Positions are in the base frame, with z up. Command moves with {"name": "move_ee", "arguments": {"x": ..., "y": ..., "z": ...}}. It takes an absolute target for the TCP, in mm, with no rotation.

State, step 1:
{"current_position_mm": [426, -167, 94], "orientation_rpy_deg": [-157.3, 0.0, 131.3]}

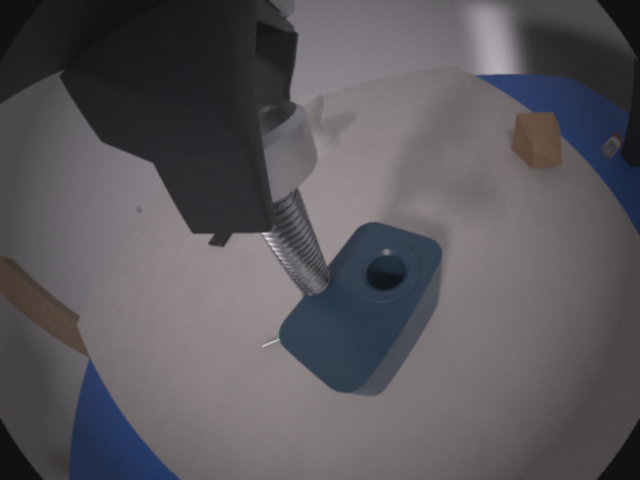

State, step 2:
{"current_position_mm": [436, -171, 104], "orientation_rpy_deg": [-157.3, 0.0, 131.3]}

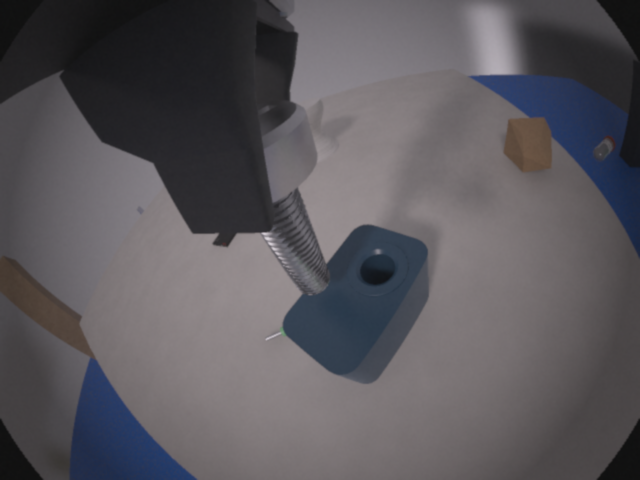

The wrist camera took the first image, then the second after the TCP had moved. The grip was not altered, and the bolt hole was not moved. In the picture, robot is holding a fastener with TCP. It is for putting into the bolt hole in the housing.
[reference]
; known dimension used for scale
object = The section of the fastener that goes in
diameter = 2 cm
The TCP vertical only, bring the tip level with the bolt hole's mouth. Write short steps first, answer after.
Now at [436, -171, 104]
Move by [0, 0, -14]
x: 436 + 0 = 436
y: -171 + 0 = -171
z: 104 - 14 = 90
So: {"name": "move_ee", "arguments": {"x": 436, "y": -171, "z": 90}}

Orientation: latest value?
[-157.3, 0.0, 131.3]
